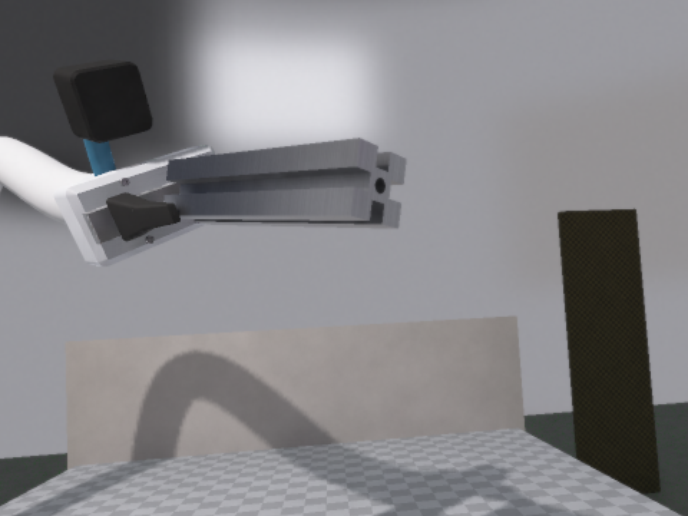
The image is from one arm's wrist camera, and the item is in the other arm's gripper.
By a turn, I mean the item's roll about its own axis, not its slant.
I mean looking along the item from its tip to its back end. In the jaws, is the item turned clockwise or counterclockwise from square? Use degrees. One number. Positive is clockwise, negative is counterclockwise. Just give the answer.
+31

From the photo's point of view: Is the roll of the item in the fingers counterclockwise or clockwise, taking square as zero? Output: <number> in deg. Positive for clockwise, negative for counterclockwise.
+31
